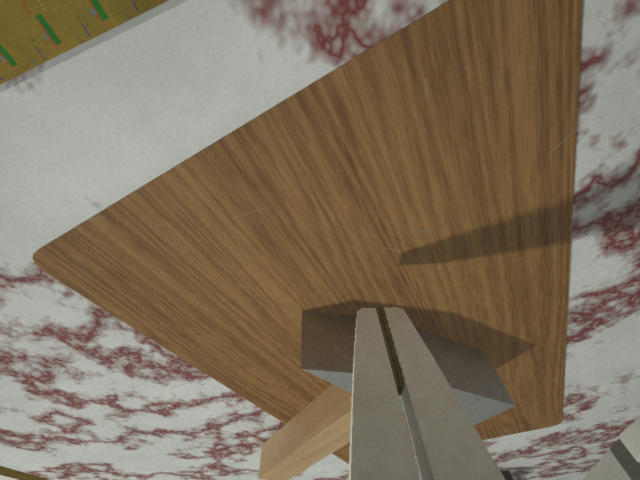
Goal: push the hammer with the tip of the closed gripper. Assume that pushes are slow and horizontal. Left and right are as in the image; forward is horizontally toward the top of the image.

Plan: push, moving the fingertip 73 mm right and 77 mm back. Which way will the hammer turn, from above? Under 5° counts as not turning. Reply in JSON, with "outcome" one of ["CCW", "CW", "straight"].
{"outcome": "CW"}

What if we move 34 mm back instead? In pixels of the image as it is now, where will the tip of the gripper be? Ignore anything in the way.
[369, 358]

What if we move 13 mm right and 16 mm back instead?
[403, 334]
